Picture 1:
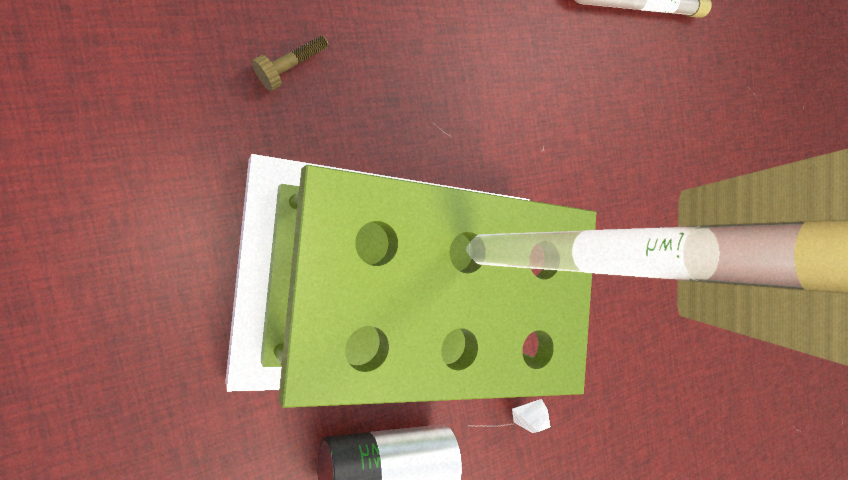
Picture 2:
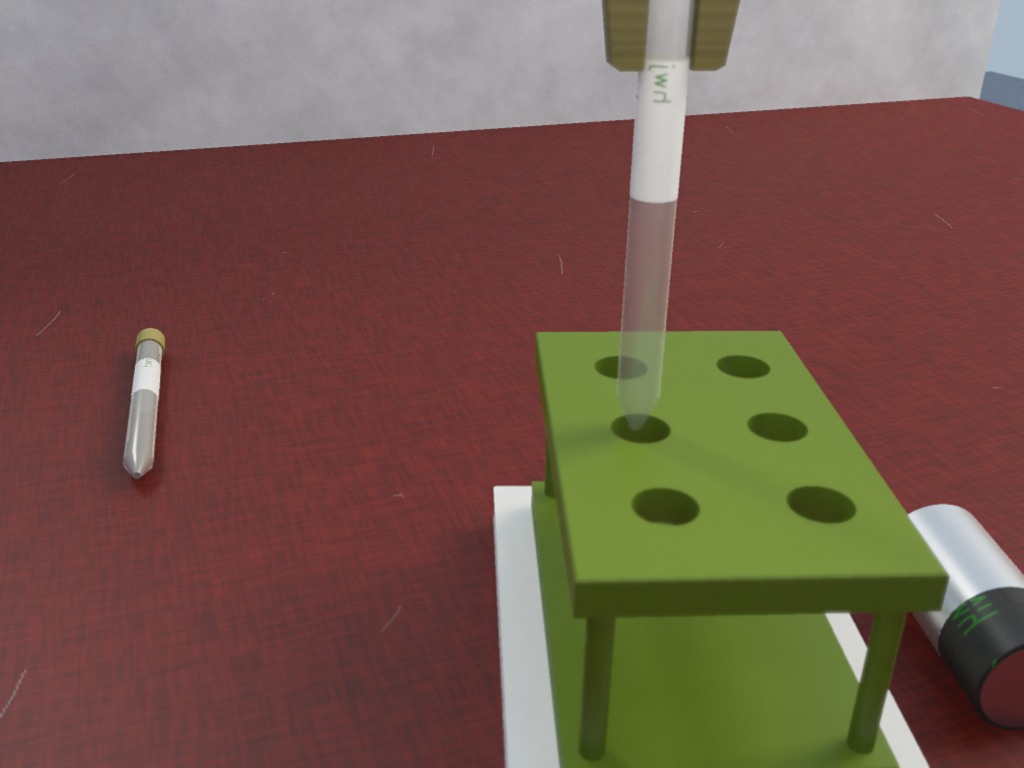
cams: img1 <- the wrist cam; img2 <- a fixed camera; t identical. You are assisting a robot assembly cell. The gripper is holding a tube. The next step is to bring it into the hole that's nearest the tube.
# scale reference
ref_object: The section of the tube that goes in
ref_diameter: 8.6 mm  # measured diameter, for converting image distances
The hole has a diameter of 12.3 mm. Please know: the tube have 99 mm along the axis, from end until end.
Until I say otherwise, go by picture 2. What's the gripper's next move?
It's lined up and straight, so slide it straight in.

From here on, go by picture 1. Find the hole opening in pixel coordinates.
(467, 252)

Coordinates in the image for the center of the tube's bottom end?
(468, 249)

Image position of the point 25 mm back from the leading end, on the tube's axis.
(519, 250)

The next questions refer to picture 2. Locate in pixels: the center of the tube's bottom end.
(635, 427)

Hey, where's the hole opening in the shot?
(640, 428)

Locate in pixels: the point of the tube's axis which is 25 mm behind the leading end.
(644, 315)

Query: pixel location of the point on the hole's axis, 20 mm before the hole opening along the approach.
(647, 339)

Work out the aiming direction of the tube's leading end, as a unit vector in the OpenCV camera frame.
[-0.01, 0.89, 0.45]

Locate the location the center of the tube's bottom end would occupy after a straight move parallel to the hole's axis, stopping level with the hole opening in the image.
(635, 428)

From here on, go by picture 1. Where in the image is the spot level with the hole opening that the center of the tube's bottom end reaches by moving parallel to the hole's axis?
(468, 249)

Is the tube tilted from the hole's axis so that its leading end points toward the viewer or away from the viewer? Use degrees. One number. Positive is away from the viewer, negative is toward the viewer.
0
